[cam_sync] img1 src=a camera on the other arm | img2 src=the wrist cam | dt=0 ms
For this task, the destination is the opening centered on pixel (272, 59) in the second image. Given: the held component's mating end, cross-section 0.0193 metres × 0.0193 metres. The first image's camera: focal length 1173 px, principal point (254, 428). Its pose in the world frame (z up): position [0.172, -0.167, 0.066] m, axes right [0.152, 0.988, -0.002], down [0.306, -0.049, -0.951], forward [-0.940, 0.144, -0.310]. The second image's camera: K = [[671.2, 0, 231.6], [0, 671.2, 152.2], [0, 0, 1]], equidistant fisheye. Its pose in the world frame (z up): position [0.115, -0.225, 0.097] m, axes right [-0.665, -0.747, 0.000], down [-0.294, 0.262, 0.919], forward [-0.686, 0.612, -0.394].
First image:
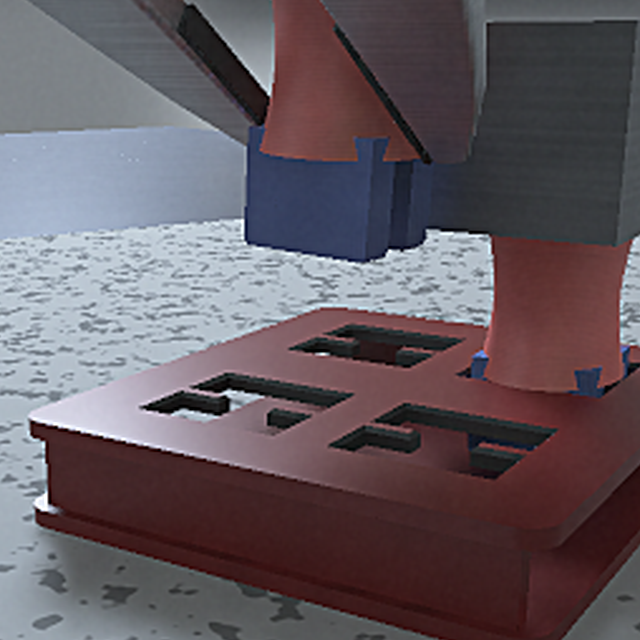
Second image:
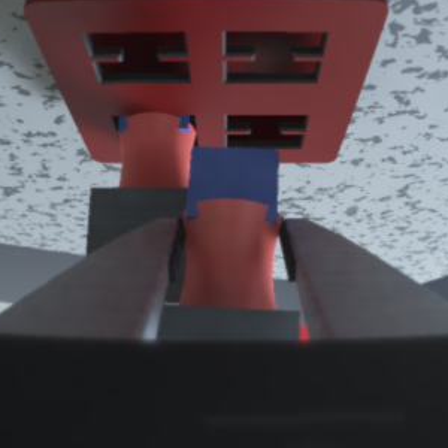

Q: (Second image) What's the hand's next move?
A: Tilt the held component's tail end 3 degrees to the right, pivoting on its tip. Shift the held component 0.009 m to the right and 0.009 m nearer to the camera. Then guide it straight in.
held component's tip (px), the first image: (336, 245)
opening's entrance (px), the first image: (248, 401)
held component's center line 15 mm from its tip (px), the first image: (343, 138)
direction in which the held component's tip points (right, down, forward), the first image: [-0.04, 0.94, 0.33]
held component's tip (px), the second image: (235, 163)
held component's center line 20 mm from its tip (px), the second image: (230, 247)
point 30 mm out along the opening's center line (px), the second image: (276, 179)
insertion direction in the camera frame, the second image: [0.00, -0.92, 0.39]
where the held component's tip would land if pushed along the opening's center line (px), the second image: (234, 79)
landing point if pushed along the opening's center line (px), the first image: (333, 394)
